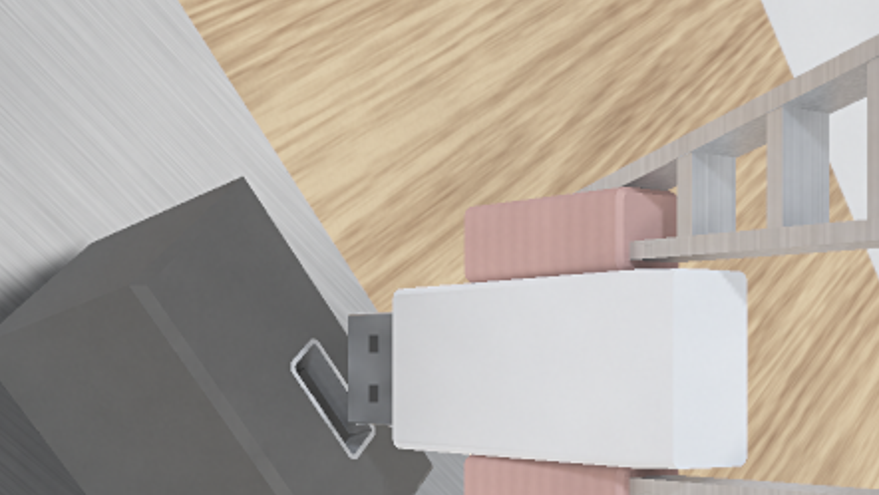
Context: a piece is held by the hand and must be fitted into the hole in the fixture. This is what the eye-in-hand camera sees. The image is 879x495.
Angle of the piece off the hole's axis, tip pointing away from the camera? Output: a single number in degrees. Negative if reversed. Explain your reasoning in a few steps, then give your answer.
If it were straight, the piece would be seen about 49° from end-on
It's seen about 31° from end-on
Its tail end leans 49 - 31 = 18° toward the camera, so its tip points away from the camera
Final answer: 18

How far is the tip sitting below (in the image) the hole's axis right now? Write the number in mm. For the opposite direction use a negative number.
-2.3

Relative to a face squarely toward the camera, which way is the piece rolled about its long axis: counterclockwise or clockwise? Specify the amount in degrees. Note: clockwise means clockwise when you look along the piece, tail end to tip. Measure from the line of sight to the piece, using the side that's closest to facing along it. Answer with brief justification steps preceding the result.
Across its tip, its midline runs from [364, 423] to [364, 314]
Square to the camera, that would run from [364, 423] to [364, 314]
So it's rolled about 0°
Final answer: 0°

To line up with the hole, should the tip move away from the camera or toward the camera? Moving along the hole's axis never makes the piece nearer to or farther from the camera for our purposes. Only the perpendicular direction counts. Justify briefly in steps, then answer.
Tip at [364, 368], hole at [333, 399]
Gap along the axis ≈ 3.1 mm
Pushed straight in, it lands at [344, 374]
Its miss has a component of 16.9 px away from the camera
Scale that way ≈ 6.03 px/mm
Offset = 16.9 / 6.03 = 2.8 mm
Final answer: toward

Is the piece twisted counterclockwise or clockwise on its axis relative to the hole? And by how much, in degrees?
37° clockwise

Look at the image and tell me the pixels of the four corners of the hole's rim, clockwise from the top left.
[314, 342], [372, 430], [353, 456], [293, 367]

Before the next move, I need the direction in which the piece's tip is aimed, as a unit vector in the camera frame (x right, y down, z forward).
[-0.53, 0.00, 0.85]

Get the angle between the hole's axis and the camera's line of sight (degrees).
48

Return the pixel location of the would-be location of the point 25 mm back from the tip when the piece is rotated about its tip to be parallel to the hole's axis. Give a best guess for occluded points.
[546, 314]

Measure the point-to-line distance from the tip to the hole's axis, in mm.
3.6
